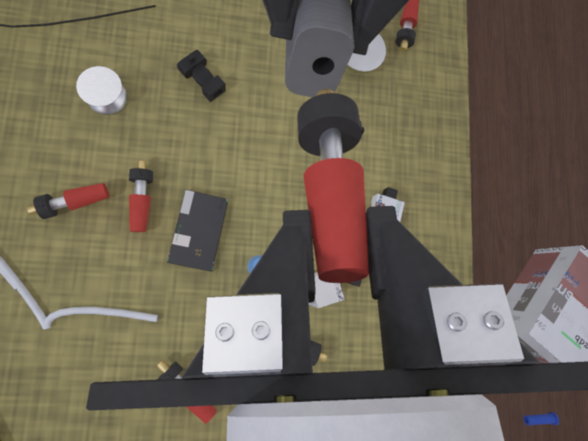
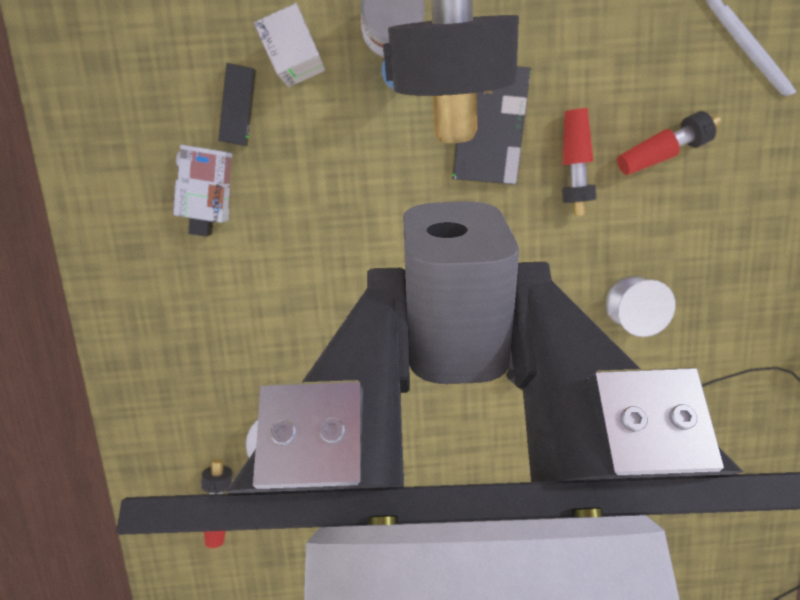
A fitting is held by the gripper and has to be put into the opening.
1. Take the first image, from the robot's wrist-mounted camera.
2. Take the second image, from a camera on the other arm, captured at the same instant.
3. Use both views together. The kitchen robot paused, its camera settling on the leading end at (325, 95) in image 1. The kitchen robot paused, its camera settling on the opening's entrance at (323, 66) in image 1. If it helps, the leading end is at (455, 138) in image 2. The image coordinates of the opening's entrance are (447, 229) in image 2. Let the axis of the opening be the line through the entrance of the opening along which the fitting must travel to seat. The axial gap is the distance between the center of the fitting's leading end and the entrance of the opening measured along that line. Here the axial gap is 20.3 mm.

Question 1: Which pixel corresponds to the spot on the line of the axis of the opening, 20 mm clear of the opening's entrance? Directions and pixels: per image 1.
(324, 104)
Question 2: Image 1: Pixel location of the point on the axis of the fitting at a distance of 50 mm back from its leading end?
(337, 218)
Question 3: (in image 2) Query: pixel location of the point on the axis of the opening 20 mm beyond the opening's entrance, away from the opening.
(447, 134)
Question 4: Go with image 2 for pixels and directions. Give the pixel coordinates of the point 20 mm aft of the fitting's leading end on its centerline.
(452, 17)
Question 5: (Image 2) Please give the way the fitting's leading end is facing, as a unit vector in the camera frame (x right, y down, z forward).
[0.08, 0.86, 0.51]
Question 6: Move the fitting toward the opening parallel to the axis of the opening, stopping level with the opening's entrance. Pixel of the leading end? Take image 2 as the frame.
(454, 238)
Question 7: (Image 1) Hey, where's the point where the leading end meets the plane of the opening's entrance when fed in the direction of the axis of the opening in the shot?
(324, 55)
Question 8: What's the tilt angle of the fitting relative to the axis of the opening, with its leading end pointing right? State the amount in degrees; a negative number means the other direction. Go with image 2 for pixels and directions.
+3
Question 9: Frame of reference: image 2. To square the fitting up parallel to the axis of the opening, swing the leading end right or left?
left
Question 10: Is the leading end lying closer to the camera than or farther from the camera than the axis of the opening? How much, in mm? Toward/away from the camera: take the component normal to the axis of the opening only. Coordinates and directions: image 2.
closer, 5 mm
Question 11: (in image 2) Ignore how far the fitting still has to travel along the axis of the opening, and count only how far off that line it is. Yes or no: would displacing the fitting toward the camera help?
No
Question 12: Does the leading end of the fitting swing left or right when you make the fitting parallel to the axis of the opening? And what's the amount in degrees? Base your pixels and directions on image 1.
right, 3°
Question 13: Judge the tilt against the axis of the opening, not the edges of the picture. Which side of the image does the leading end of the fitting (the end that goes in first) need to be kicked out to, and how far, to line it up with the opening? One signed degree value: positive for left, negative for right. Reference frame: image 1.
-3°
